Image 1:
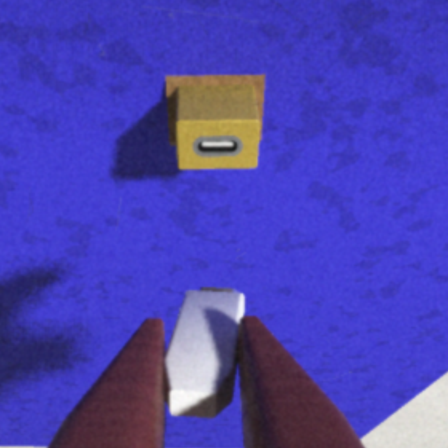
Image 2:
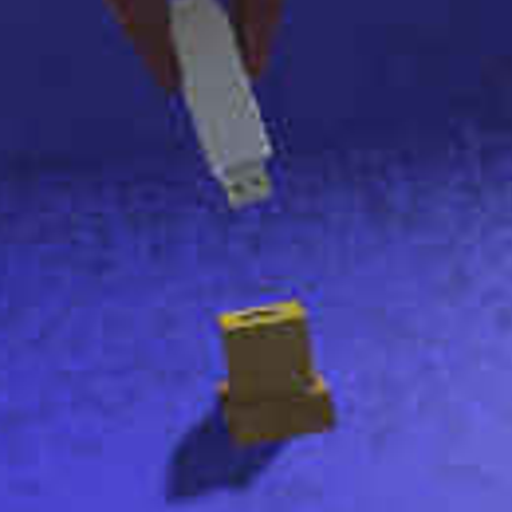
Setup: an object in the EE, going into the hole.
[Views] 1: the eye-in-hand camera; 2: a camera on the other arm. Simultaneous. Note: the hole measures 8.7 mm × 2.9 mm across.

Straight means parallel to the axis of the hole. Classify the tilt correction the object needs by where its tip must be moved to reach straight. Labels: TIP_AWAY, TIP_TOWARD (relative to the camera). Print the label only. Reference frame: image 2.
TIP_AWAY
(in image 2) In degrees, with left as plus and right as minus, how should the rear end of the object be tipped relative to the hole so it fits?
-10°
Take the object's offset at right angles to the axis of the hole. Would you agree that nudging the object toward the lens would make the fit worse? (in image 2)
Yes
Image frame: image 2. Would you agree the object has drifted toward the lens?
Yes
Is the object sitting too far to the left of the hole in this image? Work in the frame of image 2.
No
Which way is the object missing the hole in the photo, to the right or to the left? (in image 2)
It's missing it to the right.
